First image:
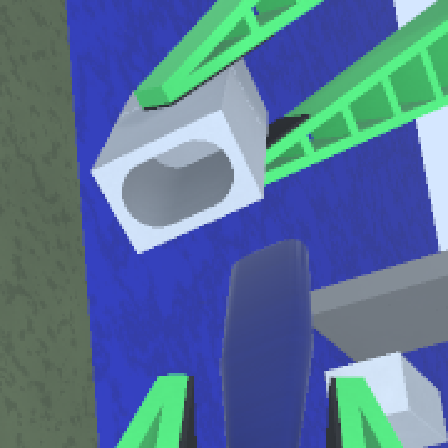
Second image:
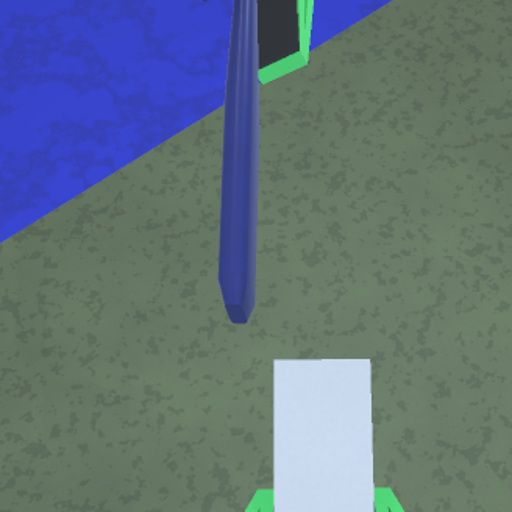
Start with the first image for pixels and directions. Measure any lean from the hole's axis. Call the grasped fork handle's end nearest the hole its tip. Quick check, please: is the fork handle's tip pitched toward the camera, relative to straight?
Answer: No

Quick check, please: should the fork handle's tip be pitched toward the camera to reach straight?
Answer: Yes

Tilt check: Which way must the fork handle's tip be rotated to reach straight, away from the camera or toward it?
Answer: The tip must be rotated 2° toward the camera.

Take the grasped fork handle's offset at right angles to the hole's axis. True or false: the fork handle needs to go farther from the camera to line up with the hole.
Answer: False

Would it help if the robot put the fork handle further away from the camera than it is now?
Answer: No

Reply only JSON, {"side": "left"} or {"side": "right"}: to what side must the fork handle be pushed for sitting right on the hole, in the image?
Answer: {"side": "left"}
